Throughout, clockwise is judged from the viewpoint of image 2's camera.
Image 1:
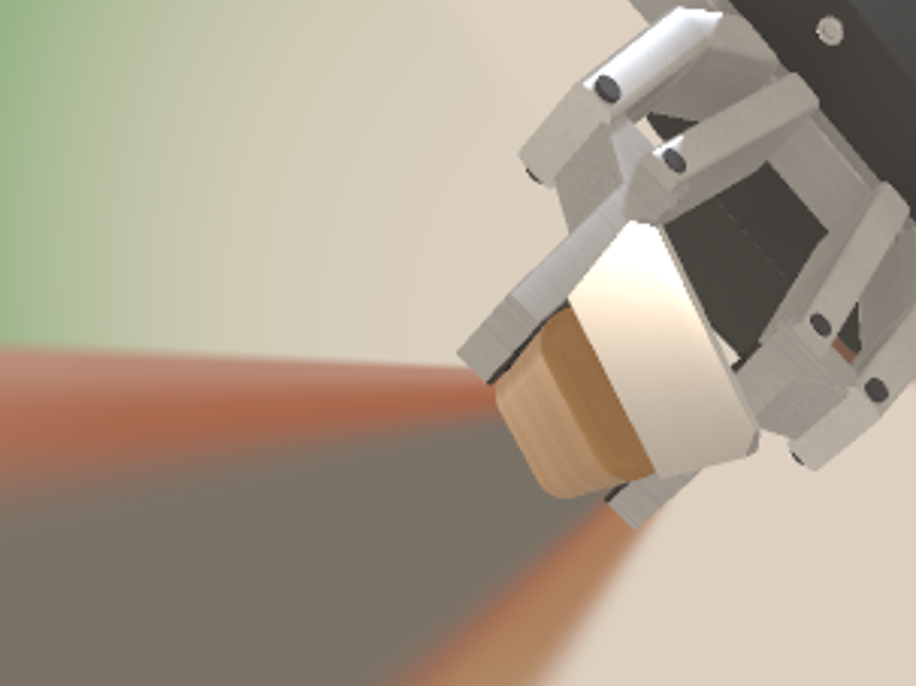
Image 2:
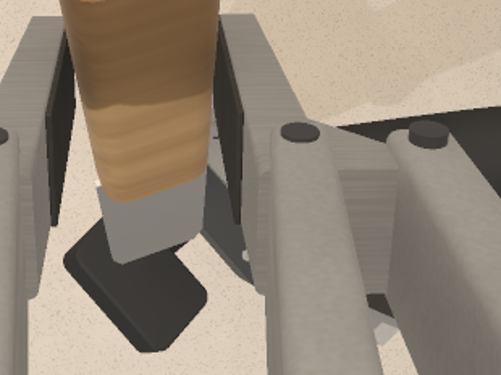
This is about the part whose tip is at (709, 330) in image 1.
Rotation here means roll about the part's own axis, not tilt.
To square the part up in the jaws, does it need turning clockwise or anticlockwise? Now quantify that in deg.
18.5° clockwise
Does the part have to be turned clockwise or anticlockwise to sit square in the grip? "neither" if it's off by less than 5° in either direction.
clockwise
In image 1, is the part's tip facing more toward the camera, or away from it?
toward
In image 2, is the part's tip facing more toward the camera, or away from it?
away
